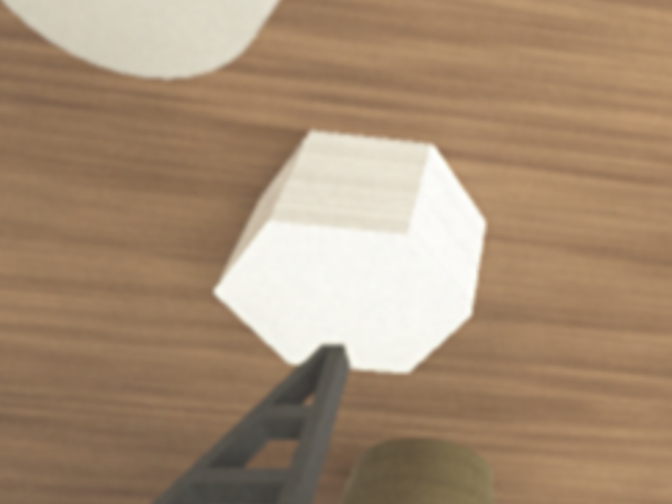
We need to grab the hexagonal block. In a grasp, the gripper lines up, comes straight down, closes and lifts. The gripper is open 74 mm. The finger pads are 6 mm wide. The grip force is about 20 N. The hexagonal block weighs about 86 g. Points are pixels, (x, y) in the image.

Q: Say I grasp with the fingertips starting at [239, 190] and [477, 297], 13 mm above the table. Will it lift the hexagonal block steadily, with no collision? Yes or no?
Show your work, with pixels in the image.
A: Way in: clear.
The fingers overlap it by 22 mm from their tips.
Width at the pads: 56 mm
Once gripped, the pads press on it head-on.
Weight: about 86 g
Center of mass: [360, 254], 1 mm horizontally from the middle of where it's gripped
The pads can hold that.
Answer: Yes
